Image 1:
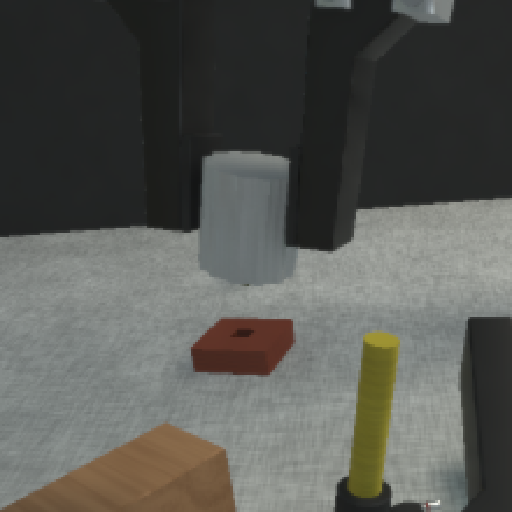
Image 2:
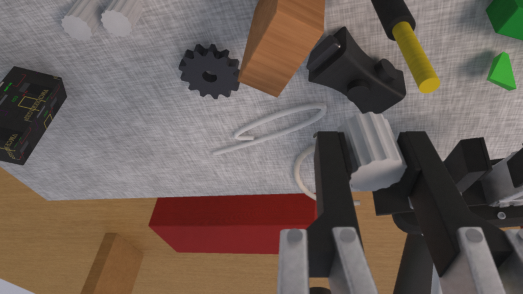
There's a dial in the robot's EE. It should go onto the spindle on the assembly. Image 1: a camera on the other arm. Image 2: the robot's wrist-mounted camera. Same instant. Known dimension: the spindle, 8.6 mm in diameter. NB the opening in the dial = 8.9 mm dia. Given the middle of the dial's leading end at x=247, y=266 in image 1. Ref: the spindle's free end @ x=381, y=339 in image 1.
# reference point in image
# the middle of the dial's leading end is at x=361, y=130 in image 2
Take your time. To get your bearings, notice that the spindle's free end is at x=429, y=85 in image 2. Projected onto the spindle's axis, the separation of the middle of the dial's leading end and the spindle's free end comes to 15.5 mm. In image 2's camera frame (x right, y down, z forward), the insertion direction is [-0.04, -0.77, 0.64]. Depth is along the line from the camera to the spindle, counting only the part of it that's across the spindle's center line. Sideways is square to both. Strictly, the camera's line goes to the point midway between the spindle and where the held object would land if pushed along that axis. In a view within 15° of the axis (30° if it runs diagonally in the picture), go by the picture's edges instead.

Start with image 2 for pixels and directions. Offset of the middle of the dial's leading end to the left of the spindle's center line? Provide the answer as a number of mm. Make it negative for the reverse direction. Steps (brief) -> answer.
Leading end at x=361, y=130, spindle at x=429, y=85
Gap along the axis ≈ 15.5 mm
Pushed straight on, it lands at x=353, y=104
Its miss has a component of 77.2 px left
Scale that way ≈ 2.48 px/mm
Offset = 77.2 / 2.48 = 31.1 mm
=> 31.1
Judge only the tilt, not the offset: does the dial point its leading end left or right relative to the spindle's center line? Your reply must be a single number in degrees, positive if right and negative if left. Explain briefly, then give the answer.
Leading end at x=361, y=130
20 mm back along its center line: x=375, y=169
If it were straight, that would be at x=372, y=169
The difference has a component of 2.1 px right
At about 2.72 px/mm, that's 2.1 / 2.72 = 0.8 mm
Its rear end leans asin(0.8 / 20) = 2° that way, so its leading end points left
=> -2
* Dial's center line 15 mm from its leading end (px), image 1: x=252, y=201
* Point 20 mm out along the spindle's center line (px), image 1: x=391, y=258
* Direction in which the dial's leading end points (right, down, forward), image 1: [-0.13, 0.88, 0.45]
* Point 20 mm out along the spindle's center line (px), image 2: x=446, y=120
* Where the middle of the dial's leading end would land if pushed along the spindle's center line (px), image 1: x=245, y=329
